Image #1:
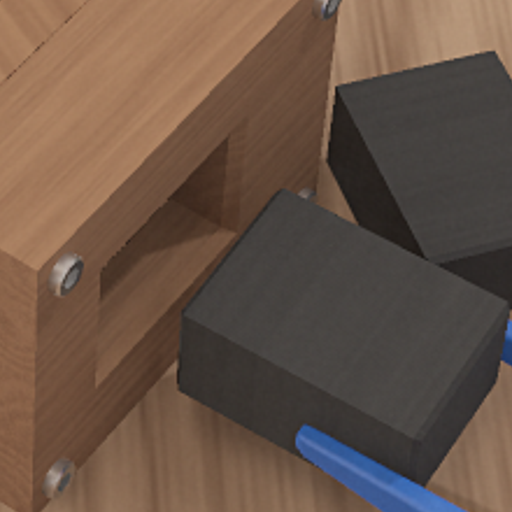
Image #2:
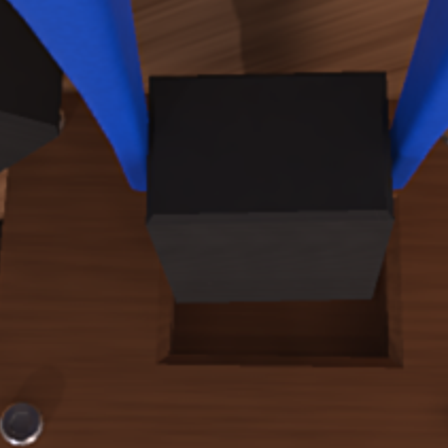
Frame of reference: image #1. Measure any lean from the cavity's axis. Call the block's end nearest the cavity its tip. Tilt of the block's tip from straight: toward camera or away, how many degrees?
Toward, 2°

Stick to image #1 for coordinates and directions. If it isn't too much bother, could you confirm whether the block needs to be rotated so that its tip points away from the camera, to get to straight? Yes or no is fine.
Yes

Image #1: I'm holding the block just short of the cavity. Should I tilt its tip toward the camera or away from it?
Away from the camera.

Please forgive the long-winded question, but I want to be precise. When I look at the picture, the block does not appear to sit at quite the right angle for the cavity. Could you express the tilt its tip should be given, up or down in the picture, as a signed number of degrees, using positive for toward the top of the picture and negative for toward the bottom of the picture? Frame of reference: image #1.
+2°

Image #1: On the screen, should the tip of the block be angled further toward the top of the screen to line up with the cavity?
Yes

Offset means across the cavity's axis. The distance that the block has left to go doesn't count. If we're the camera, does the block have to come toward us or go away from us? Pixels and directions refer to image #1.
toward us
